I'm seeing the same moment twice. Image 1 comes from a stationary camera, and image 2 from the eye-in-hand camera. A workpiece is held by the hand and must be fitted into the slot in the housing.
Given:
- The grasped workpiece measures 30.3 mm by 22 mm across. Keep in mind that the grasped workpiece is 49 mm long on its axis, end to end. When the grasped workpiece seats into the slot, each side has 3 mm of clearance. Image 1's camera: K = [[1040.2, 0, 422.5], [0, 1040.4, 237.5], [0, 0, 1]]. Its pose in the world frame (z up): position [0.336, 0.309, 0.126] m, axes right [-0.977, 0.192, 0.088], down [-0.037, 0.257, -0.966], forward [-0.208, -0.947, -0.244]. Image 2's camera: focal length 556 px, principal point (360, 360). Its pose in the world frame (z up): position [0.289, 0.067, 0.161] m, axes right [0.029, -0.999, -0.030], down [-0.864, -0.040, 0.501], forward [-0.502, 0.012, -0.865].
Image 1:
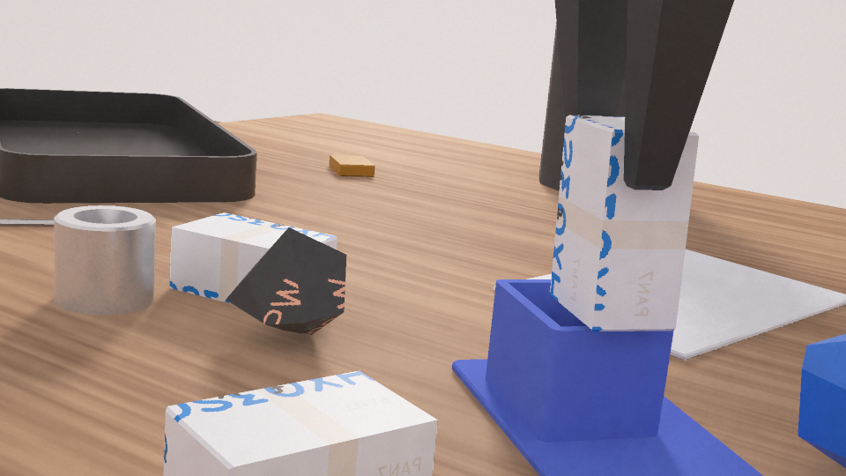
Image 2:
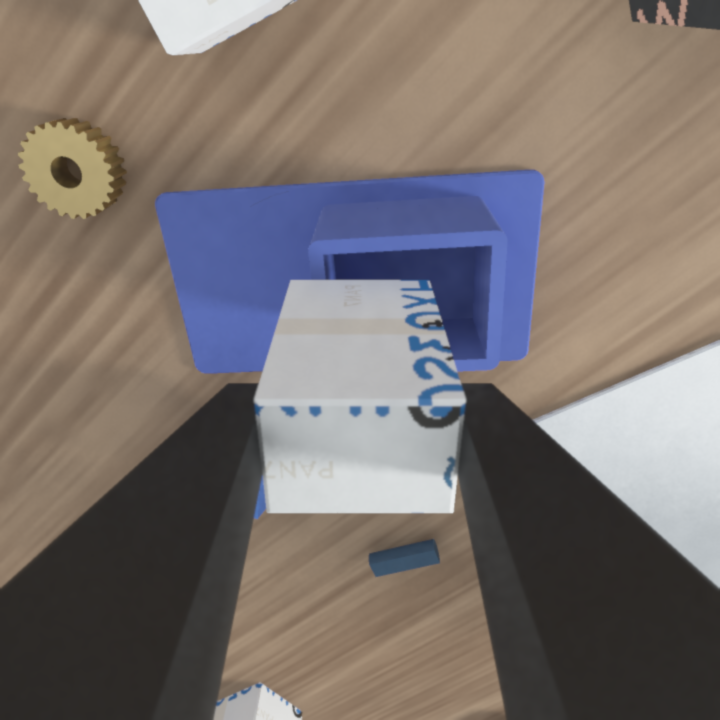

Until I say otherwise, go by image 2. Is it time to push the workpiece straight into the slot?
No. Turn the workpiece 4° anticlockwise, as seen from its rear end. Shift the workpiece 11.1 mm to the right and 3.1 mm nearer to the camera. Then push it straight in.
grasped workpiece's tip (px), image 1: (609, 313)
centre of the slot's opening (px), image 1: (581, 302)
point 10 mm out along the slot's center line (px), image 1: (585, 267)
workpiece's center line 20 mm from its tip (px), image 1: (617, 238)
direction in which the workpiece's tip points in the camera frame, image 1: [-0.06, 0.97, 0.22]
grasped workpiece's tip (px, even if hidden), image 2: (360, 324)
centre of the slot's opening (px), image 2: (408, 309)
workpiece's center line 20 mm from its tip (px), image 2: (360, 367)
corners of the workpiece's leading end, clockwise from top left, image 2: (294, 281), (425, 281), (420, 363), (299, 363)
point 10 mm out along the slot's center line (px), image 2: (410, 329)
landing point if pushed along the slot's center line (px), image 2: (360, 322)
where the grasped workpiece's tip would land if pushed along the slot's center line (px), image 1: (609, 316)
